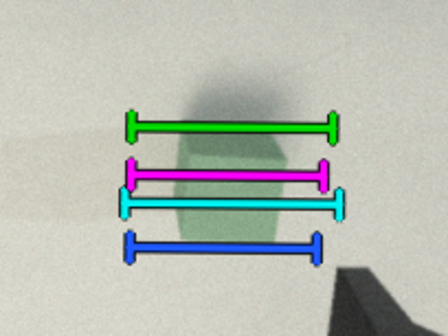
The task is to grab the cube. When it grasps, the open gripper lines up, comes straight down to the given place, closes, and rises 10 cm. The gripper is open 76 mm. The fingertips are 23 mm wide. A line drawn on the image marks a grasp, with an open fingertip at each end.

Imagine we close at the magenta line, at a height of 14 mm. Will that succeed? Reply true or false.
true
